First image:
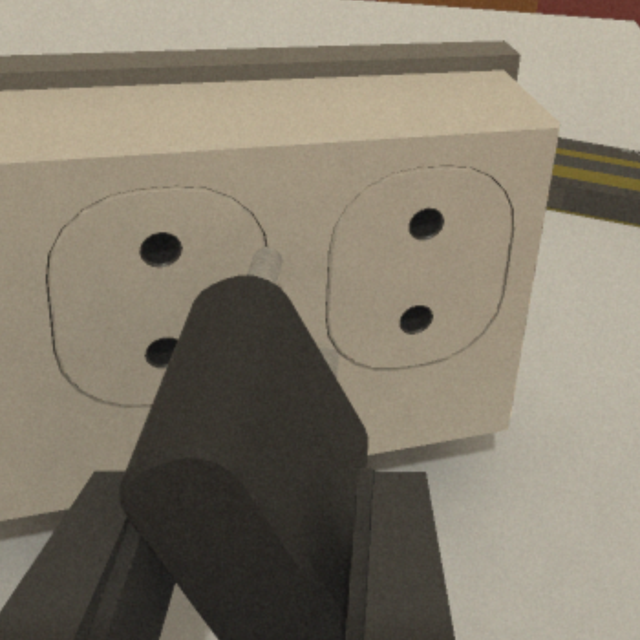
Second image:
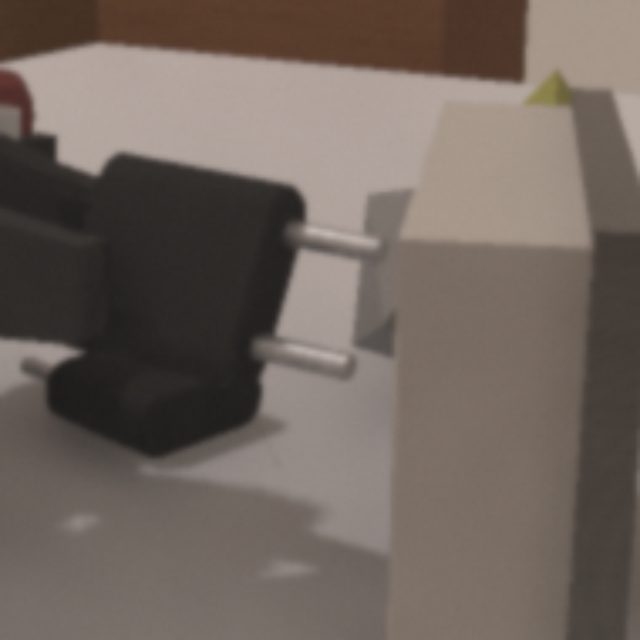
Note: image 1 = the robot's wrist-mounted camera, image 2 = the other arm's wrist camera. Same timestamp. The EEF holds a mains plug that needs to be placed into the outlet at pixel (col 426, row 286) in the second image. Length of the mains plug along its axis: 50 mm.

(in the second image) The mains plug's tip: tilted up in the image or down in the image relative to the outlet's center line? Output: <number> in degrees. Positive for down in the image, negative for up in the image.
9
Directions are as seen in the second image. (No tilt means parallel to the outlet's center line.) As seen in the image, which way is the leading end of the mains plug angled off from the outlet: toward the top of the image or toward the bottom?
bottom
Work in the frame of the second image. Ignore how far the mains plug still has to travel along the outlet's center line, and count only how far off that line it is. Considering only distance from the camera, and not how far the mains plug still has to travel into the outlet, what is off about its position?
It is too close to the camera
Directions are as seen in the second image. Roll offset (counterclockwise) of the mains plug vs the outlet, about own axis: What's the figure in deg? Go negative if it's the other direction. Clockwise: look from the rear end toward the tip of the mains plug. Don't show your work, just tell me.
29
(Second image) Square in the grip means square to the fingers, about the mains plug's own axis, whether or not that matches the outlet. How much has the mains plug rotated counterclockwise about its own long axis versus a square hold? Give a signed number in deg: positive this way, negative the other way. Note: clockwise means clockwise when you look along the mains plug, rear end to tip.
25
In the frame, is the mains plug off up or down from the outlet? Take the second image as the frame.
down
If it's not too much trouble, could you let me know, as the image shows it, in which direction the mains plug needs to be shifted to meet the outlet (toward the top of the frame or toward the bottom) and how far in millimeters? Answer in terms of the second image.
Toward the top of the frame, 4.2 mm
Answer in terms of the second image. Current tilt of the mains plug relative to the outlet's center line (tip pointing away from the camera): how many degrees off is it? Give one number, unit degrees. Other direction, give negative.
-17
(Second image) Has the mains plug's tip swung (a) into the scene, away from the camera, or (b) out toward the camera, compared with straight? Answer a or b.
b
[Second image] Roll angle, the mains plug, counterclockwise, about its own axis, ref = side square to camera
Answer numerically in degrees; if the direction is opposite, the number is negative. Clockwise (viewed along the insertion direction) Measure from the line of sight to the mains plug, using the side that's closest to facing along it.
8
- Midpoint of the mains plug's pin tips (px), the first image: [297, 308]
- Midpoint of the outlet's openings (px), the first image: [163, 303]
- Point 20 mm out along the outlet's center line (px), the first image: [176, 389]
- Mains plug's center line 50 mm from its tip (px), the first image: [241, 578]
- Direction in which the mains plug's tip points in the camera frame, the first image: [-0.01, -0.39, 0.92]
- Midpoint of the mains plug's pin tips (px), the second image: [368, 309]
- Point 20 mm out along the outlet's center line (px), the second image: [309, 280]
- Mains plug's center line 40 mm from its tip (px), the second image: [149, 261]
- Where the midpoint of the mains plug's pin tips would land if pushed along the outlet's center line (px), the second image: [418, 312]
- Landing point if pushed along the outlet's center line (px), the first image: [286, 279]
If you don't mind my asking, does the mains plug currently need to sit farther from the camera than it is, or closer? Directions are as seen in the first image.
closer
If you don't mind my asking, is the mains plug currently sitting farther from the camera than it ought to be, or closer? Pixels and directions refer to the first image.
farther
